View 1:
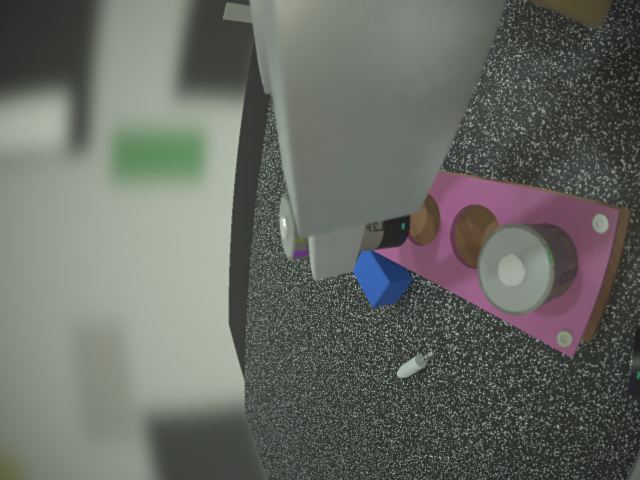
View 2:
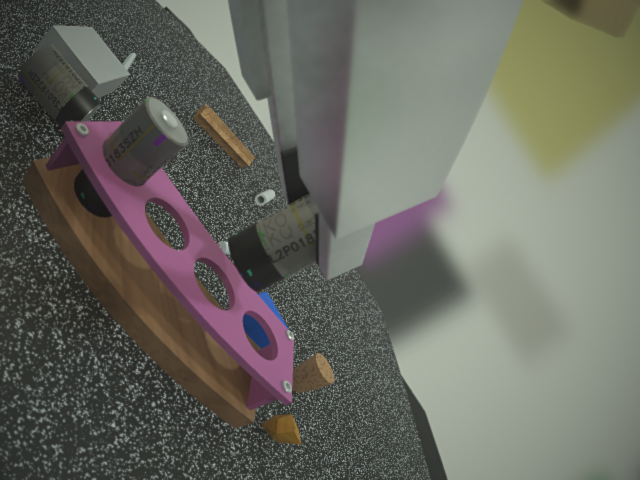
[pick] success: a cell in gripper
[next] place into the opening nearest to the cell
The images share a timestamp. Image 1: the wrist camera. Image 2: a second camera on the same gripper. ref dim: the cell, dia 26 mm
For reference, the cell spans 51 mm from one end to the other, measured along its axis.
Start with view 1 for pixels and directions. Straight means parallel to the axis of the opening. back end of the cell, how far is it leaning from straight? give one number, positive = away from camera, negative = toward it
+7°
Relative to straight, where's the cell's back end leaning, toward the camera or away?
It's leaning away from the camera.
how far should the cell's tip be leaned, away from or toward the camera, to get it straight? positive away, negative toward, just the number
+7°
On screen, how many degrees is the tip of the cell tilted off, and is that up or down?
4°, up
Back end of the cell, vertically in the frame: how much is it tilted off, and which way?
4°, down
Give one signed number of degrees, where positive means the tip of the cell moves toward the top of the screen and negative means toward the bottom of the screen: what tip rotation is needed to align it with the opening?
-4
